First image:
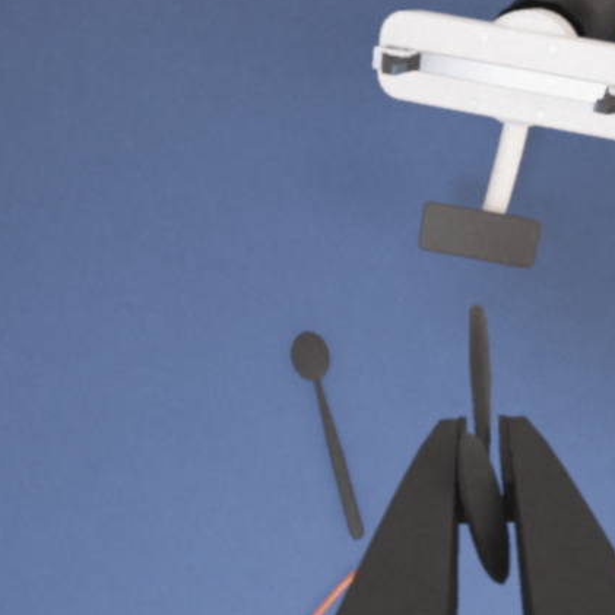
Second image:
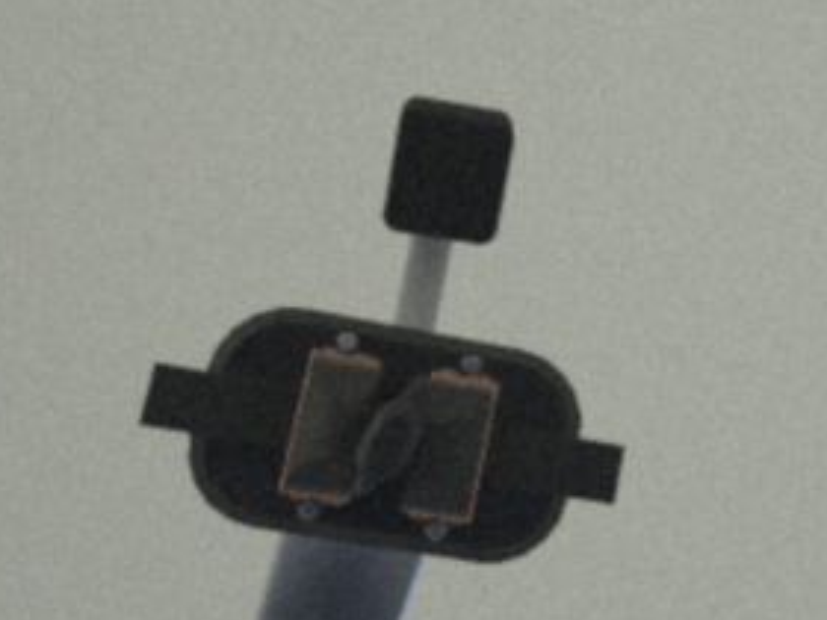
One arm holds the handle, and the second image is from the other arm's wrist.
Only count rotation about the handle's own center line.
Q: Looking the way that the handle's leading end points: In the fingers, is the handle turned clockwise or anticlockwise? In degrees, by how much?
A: 17.3° anticlockwise
